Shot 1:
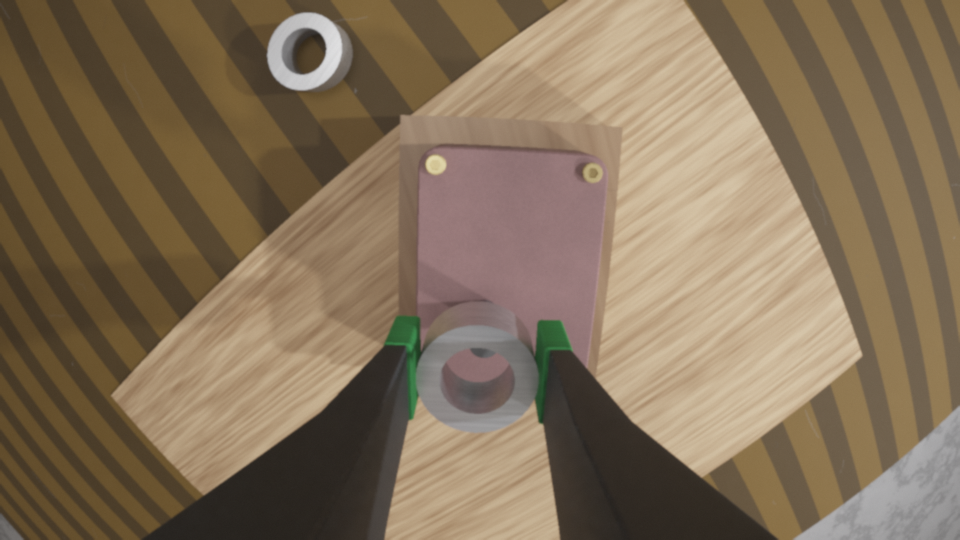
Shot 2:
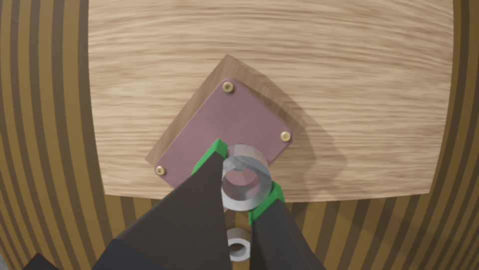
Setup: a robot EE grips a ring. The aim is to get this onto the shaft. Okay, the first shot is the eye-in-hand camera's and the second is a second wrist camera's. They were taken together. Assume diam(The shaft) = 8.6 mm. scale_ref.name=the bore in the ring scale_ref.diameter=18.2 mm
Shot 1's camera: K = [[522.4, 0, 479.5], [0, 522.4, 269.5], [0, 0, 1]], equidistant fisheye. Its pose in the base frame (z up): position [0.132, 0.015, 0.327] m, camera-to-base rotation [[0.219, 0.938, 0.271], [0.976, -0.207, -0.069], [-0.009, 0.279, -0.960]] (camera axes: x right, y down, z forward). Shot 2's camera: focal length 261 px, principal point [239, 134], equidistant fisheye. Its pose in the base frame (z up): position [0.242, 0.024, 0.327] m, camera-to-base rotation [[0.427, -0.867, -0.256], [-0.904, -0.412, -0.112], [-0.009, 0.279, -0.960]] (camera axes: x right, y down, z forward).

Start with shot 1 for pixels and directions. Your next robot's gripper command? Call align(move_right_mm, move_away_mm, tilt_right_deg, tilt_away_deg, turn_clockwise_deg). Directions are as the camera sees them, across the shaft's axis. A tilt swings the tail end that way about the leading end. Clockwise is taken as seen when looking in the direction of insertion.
align(1.7, 0.2, 0, 0, 0)
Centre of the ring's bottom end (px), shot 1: [478, 352]
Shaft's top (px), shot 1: [484, 344]
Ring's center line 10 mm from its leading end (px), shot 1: [477, 369]
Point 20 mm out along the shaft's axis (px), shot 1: [484, 377]
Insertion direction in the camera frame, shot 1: [0.01, -0.28, 0.96]
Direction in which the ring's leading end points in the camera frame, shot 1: [0.01, -0.28, 0.96]
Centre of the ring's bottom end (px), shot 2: [240, 170]
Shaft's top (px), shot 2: [238, 164]
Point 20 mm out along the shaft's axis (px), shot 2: [238, 180]
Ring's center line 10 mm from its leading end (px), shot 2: [240, 178]
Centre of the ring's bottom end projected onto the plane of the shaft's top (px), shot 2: [240, 166]
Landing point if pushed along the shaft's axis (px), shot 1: [478, 343]
